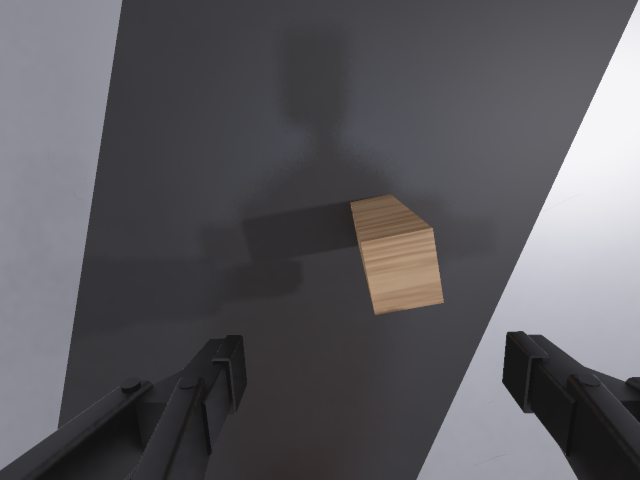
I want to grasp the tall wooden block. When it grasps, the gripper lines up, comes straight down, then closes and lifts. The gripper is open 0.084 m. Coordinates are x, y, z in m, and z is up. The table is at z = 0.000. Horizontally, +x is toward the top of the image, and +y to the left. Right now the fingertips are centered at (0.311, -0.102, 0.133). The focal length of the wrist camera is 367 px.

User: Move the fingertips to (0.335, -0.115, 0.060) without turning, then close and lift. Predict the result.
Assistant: It's held firmly, and lifts cleanly.

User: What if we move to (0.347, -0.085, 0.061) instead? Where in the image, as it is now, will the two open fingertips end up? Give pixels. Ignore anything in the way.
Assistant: (242, 215) and (411, 210)

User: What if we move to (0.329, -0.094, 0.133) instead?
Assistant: (217, 309) and (483, 304)

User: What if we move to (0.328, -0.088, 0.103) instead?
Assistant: (227, 278) and (439, 273)

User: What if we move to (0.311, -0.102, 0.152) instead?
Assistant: (229, 394) and (534, 392)
